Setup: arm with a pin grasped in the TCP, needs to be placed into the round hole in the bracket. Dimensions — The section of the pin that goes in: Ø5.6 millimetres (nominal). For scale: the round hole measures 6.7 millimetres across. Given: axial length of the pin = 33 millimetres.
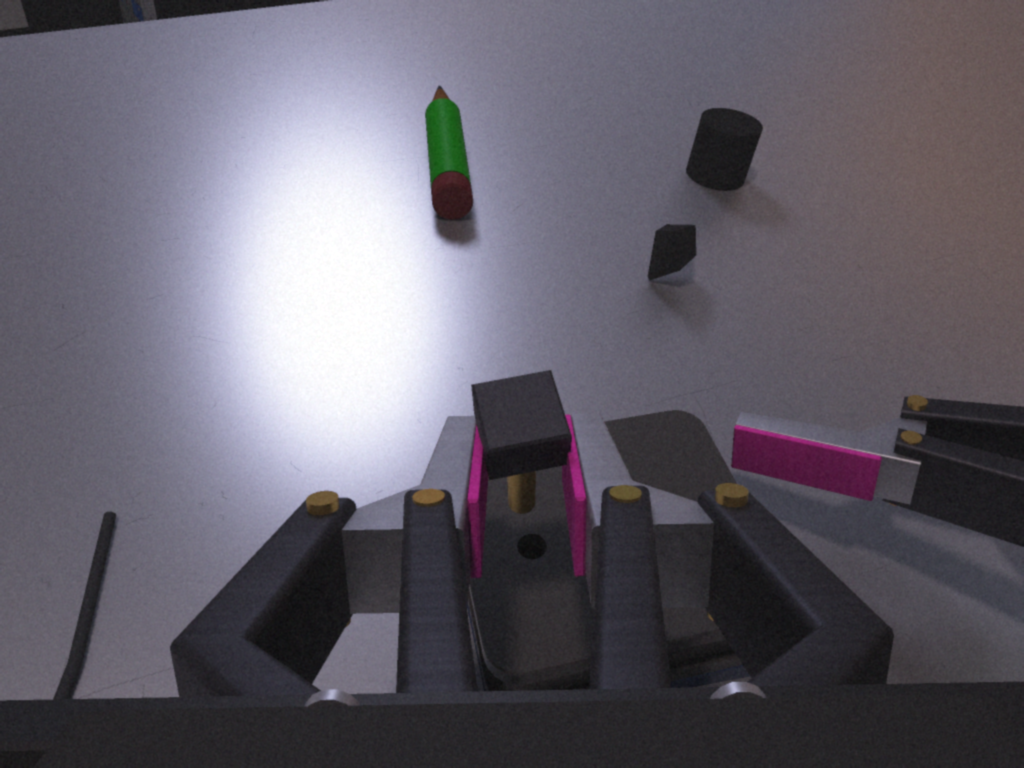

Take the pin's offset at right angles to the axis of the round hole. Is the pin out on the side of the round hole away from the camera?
No
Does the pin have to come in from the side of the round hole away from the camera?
No
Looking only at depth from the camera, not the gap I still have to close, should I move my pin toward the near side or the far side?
Toward the far side.
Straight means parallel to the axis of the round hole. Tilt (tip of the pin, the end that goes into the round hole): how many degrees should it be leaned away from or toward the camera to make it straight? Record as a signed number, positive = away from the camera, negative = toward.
-9°
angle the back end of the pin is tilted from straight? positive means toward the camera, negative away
+9°
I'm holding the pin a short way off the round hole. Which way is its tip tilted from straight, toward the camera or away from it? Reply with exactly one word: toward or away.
away
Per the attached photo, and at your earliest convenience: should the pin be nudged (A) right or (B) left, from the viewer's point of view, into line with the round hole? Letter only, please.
A
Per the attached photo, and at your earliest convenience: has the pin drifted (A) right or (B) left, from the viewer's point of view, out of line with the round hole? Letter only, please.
B
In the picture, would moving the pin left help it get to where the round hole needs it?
No
